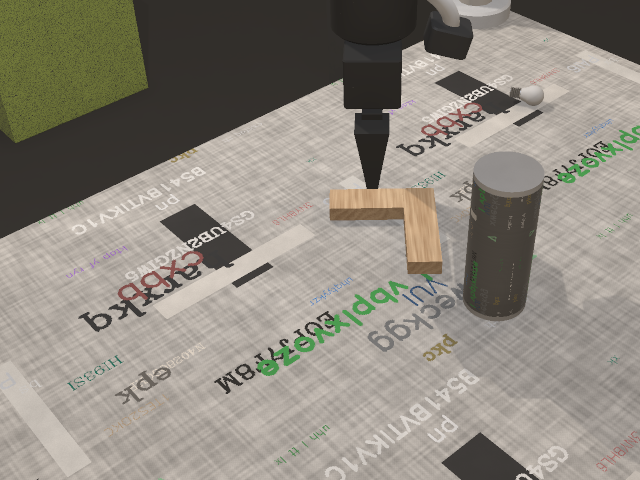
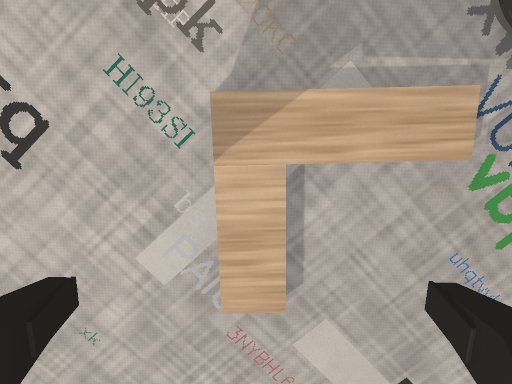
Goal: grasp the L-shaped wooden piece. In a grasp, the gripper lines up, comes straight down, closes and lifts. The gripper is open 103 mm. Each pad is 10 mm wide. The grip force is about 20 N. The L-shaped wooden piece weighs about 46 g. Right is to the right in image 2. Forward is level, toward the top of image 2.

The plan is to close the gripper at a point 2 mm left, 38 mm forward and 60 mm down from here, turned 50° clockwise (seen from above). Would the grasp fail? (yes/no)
no
